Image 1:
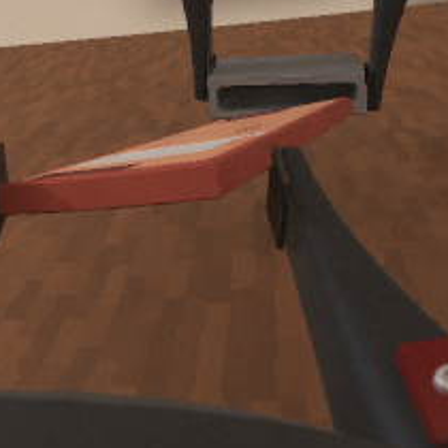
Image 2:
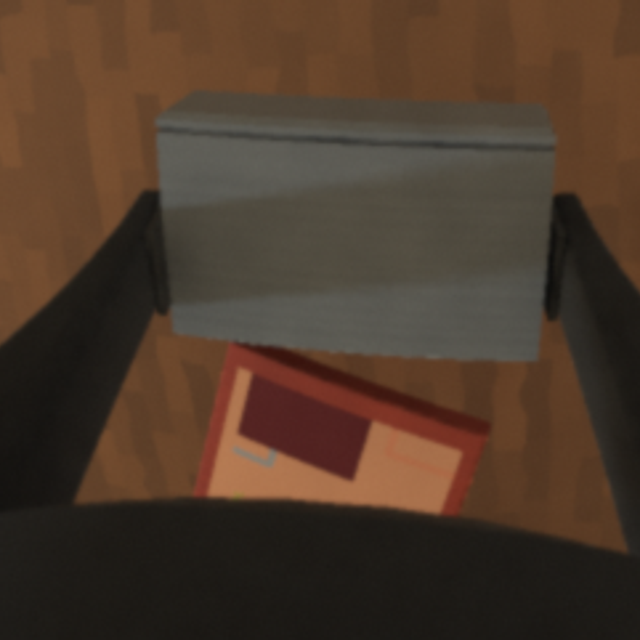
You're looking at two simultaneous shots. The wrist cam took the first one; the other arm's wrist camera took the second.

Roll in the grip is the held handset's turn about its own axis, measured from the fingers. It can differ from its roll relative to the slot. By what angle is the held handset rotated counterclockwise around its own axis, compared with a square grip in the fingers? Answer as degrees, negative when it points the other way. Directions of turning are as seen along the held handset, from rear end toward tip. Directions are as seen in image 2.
12

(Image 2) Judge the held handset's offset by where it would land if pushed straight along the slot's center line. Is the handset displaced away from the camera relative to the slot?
Yes

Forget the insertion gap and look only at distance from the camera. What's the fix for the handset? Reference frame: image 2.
Move it toward the camera.

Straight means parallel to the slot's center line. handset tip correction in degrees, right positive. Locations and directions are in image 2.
-15

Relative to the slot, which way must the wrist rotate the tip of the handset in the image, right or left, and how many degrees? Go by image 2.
Left, 15 degrees

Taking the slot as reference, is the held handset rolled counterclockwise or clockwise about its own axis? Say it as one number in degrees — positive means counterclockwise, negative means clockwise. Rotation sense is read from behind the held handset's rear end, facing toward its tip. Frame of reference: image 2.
11

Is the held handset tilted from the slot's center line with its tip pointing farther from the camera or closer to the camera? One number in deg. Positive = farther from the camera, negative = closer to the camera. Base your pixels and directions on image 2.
9

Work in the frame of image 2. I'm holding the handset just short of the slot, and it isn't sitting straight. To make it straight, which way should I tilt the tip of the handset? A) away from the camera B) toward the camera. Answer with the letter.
B

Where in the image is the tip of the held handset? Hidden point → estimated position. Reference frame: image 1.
[284, 117]

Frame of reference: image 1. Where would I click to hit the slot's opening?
[286, 96]

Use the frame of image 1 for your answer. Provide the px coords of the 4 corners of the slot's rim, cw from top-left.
[216, 86], [357, 81], [357, 106], [217, 110]

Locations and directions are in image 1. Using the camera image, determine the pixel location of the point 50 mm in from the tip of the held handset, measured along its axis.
[241, 135]

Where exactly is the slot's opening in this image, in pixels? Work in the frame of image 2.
[356, 329]

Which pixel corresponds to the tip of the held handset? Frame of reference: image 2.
[358, 383]

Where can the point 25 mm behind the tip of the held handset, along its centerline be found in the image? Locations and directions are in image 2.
[328, 481]

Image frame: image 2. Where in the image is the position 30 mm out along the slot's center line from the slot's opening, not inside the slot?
[357, 450]

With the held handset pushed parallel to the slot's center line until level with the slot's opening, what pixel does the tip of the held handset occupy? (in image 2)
[358, 318]

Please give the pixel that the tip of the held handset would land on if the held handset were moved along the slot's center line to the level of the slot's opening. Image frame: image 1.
[286, 106]

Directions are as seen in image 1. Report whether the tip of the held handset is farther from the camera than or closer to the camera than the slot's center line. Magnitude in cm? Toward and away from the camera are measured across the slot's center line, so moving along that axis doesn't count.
farther, 0.42 cm

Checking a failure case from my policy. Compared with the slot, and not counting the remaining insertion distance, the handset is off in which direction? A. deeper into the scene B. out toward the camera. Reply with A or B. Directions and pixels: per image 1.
A
